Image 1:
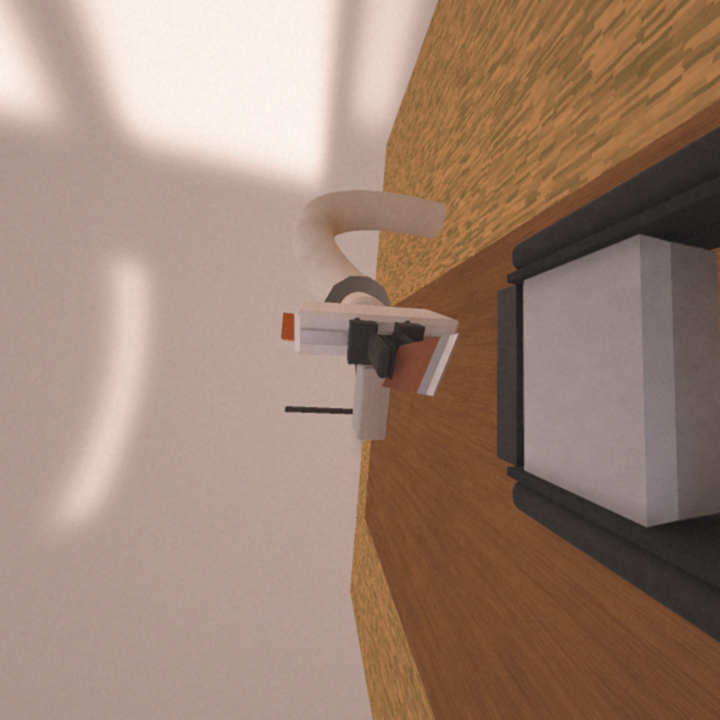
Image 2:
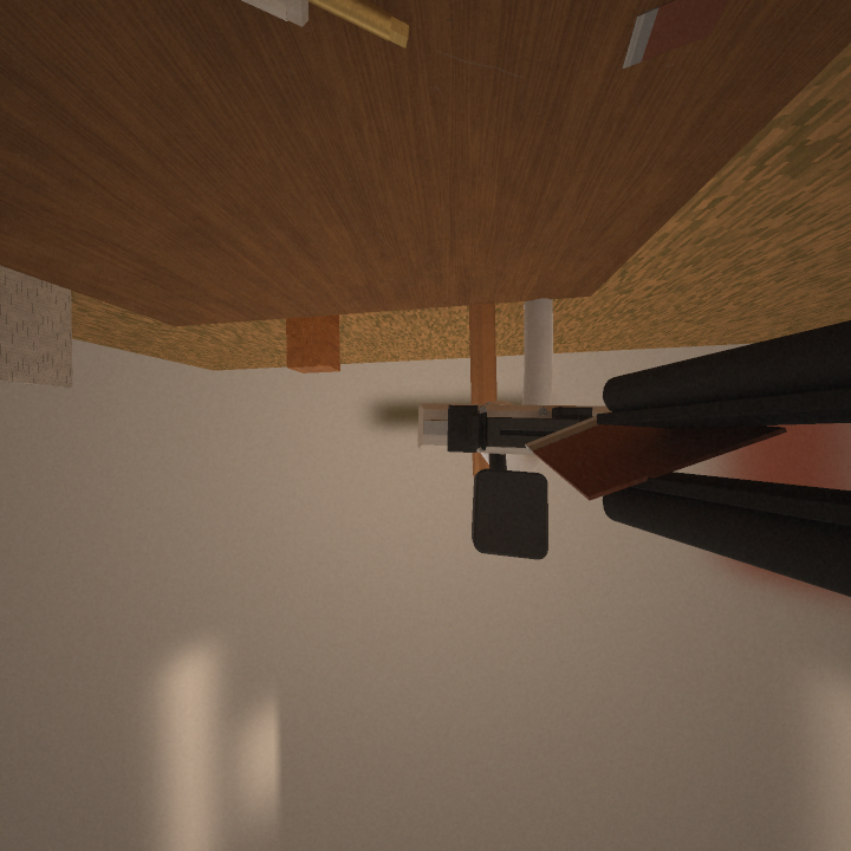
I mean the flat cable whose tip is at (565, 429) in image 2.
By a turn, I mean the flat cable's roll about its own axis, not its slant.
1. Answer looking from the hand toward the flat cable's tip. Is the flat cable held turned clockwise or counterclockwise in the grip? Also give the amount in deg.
Counterclockwise, 25.2 deg
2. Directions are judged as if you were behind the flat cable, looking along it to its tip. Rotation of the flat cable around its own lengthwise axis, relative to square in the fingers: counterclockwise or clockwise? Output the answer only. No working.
Counterclockwise
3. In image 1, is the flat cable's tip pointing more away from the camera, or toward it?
Toward
